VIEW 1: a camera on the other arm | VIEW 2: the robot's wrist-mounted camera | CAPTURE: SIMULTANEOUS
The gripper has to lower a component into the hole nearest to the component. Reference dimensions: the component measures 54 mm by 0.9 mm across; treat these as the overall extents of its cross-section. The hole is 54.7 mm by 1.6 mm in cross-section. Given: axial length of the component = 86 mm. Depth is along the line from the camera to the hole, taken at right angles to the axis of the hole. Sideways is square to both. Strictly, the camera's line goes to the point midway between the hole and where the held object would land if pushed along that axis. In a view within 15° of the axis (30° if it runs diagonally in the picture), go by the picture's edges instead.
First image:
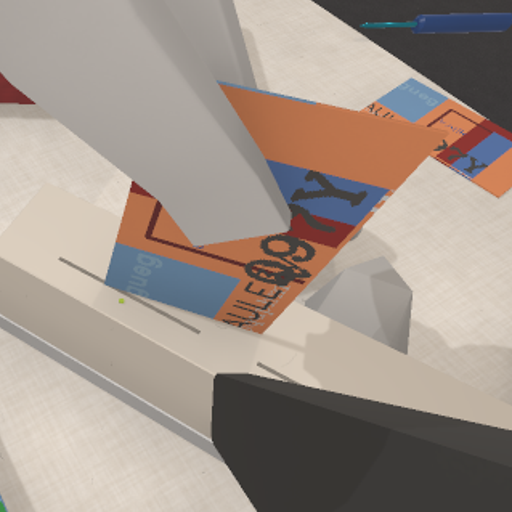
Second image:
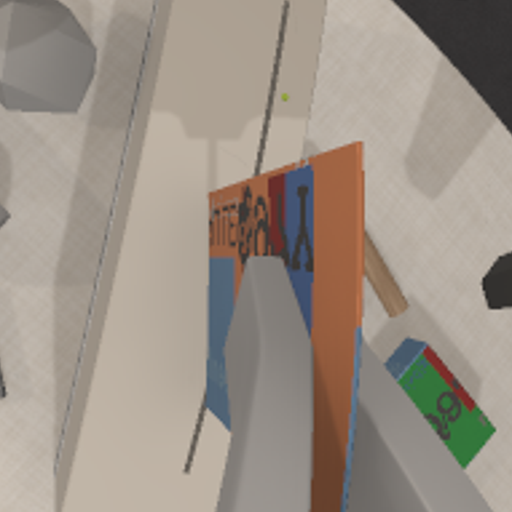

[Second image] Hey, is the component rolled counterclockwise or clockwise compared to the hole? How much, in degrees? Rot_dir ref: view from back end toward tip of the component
Counterclockwise, 12 deg
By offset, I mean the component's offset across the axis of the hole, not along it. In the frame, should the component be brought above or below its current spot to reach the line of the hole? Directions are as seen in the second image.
Below
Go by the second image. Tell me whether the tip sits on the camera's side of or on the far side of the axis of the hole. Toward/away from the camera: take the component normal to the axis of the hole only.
Camera's side
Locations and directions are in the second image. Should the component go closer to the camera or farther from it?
Farther
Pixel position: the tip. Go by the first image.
(180, 307)
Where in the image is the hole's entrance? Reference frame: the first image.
(126, 293)
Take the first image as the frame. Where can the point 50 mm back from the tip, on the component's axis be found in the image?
(232, 214)
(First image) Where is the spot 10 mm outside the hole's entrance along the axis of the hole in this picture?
(131, 278)
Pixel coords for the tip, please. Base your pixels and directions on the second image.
(209, 300)
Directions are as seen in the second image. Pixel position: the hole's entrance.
(212, 373)
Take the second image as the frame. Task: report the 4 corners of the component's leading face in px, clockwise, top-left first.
(208, 198), (211, 198), (208, 400), (205, 400)
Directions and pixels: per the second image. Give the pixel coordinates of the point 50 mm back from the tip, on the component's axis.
(272, 322)
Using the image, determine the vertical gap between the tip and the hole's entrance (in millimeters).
0 mm
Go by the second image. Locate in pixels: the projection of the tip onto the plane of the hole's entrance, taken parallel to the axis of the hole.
(209, 300)
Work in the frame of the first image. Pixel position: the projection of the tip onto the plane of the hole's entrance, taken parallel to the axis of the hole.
(180, 308)
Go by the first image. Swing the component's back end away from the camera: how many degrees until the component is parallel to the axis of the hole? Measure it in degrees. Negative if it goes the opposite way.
0
